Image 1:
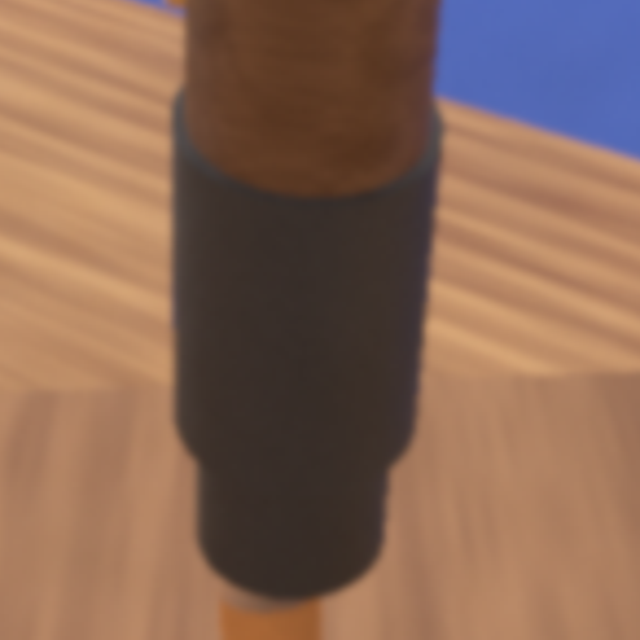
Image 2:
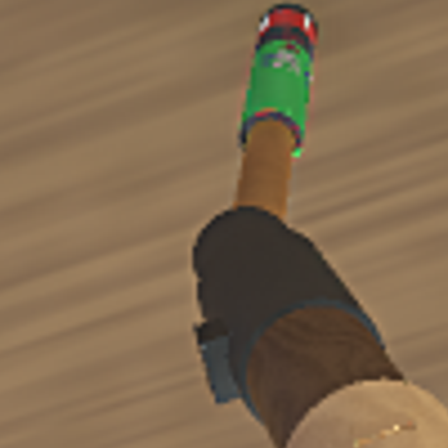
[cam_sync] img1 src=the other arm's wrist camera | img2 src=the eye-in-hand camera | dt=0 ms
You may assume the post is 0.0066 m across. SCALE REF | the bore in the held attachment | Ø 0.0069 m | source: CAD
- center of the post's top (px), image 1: [269, 588]
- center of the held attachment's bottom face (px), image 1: [291, 533]
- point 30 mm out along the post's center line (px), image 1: [246, 146]
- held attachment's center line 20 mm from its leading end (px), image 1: [301, 302]
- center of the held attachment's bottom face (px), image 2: [243, 254]
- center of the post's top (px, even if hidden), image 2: [253, 247]
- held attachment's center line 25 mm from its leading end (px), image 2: [293, 336]
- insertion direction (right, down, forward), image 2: [0.00, -0.51, 0.86]
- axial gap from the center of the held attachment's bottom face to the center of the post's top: 0.004 m
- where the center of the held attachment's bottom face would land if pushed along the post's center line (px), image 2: [245, 237]
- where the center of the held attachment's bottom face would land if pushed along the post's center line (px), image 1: [293, 584]
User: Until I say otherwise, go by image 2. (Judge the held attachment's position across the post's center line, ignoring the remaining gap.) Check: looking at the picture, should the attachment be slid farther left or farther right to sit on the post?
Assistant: Farther right
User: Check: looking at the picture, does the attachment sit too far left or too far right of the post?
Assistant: Too far left
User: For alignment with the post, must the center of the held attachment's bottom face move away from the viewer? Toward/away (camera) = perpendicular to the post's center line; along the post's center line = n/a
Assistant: yes
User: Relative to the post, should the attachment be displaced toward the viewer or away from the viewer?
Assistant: Away from the viewer
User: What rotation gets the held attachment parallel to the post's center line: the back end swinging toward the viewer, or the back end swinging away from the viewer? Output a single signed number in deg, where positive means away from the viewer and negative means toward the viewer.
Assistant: 14
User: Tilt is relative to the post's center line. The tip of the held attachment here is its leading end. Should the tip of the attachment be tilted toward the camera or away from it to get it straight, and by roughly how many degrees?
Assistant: Toward the camera, 14°
